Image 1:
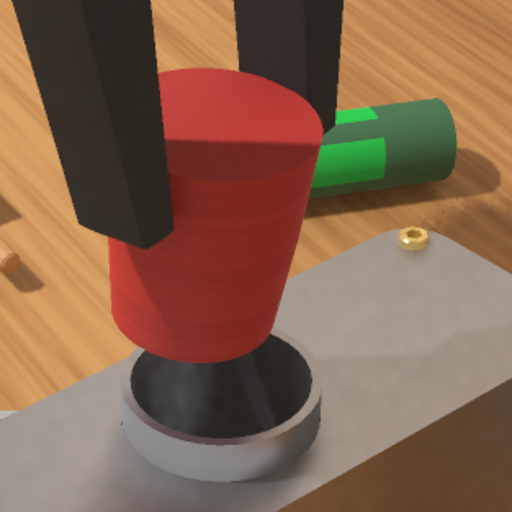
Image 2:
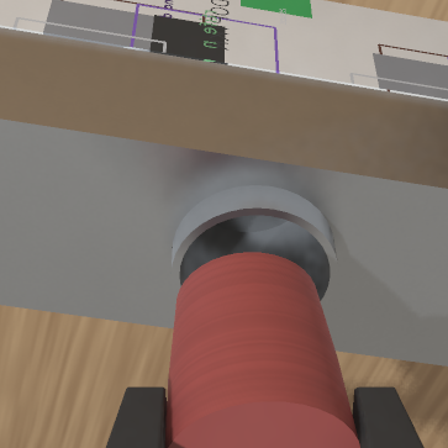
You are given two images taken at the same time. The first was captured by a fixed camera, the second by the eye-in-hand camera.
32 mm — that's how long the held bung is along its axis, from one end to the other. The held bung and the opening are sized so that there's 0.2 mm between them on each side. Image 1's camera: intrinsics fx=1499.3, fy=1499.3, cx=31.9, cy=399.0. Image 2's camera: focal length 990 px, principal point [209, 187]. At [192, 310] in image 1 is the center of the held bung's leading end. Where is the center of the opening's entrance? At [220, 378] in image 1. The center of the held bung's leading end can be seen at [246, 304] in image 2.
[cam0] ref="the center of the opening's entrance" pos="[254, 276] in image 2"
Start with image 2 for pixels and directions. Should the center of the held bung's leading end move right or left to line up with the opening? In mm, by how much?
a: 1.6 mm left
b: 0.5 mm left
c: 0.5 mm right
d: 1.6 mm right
d

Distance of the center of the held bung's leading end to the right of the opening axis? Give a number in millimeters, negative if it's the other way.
-1.6

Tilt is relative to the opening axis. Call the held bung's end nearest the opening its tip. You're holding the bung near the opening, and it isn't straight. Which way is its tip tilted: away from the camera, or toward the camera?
toward

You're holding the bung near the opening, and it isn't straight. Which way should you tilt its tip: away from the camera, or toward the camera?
away

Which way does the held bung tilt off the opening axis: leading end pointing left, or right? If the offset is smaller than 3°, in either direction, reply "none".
none

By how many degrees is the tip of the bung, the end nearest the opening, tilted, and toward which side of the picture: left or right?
2° to the left

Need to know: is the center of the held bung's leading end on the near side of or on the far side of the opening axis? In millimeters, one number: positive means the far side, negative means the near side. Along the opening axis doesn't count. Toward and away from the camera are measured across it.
-4.0

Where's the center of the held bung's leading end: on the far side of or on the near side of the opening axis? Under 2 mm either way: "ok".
Near side
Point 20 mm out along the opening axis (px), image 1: [221, 270]
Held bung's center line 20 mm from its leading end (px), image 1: [205, 197]
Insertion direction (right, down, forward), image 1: [0.07, 0.77, 0.64]
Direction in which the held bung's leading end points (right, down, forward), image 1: [-0.02, 0.74, 0.67]
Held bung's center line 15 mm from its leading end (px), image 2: [253, 372]
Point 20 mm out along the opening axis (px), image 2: [259, 352]
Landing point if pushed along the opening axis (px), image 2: [244, 259]
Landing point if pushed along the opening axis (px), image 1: [192, 374]
